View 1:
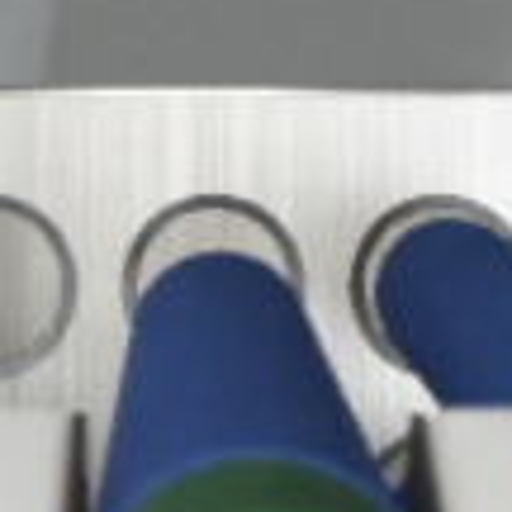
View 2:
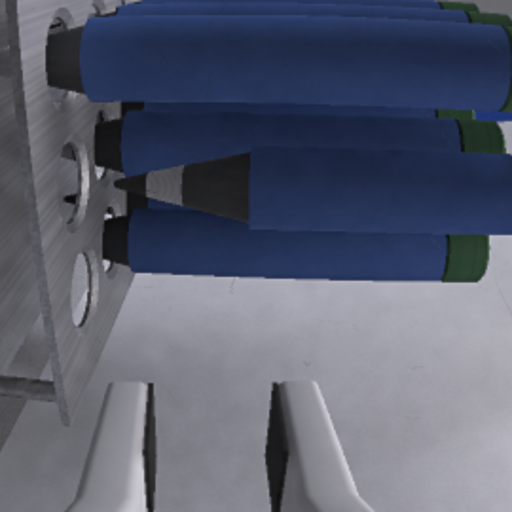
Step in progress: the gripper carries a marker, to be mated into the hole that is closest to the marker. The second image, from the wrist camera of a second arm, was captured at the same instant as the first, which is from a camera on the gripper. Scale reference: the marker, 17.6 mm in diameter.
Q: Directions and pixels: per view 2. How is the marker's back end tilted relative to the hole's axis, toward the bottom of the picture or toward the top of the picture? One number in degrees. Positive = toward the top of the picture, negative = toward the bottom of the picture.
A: 0
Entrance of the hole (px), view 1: (213, 287)
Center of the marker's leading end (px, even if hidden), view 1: (214, 298)
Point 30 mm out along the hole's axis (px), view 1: (218, 327)
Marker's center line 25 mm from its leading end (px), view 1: (219, 334)
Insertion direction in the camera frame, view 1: [0.00, 0.10, 1.00]
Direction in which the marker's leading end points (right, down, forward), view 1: [0.00, 0.10, 1.00]
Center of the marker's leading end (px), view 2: (115, 183)
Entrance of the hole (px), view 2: (74, 182)
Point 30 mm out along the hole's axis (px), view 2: (209, 186)
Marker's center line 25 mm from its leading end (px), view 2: (230, 186)
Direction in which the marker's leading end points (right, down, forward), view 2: [-0.99, -0.03, 0.13]
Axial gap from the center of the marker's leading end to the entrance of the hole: 9 mm
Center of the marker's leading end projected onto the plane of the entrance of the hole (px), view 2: (74, 182)
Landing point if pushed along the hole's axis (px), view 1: (213, 287)
